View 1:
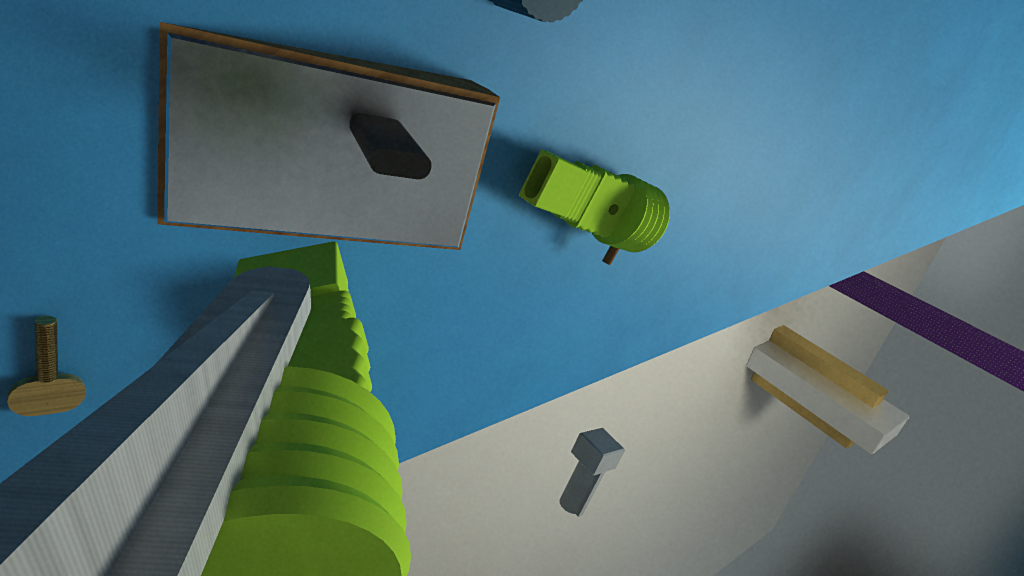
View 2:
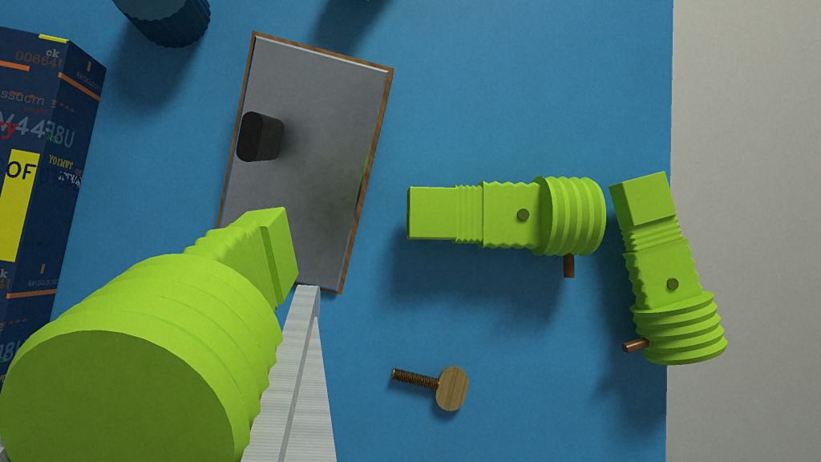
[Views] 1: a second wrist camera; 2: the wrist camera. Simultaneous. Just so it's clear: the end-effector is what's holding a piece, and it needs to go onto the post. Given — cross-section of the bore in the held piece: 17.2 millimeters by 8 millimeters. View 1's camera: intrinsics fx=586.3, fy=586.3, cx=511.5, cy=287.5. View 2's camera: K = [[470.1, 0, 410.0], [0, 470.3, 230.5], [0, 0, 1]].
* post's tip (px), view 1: (401, 164)
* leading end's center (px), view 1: (295, 271)
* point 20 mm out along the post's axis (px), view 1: (421, 194)
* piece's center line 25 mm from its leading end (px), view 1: (287, 338)
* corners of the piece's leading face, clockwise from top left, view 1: (237, 258), (336, 240), (348, 283), (254, 303)
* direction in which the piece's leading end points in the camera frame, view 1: [-0.26, -0.50, 0.83]
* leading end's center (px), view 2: (272, 244)
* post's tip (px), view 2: (249, 136)
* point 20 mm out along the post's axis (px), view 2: (229, 134)
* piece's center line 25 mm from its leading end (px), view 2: (244, 279)
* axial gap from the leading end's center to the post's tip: 26 mm
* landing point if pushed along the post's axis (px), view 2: (291, 228)
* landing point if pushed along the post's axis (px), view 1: (285, 220)

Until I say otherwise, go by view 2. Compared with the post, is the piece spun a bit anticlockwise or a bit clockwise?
anticlockwise

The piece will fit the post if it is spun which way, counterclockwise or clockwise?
clockwise

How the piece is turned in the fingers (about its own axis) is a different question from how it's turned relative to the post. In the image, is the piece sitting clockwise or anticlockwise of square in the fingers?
anticlockwise

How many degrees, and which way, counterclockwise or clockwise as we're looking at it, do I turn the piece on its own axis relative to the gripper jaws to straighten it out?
12 degrees clockwise

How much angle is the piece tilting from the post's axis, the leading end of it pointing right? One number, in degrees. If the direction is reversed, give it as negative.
2

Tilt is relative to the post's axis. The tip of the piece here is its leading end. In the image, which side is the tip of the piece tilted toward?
Right

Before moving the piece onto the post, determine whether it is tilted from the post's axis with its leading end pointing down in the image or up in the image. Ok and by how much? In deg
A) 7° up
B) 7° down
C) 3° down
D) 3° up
A

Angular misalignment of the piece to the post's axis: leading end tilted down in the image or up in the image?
up

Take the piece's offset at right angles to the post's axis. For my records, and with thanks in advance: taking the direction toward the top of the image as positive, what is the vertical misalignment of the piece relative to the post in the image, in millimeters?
-30 mm

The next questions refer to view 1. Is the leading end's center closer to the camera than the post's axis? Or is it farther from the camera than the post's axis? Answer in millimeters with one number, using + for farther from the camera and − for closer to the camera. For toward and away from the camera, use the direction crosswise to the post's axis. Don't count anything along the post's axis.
4
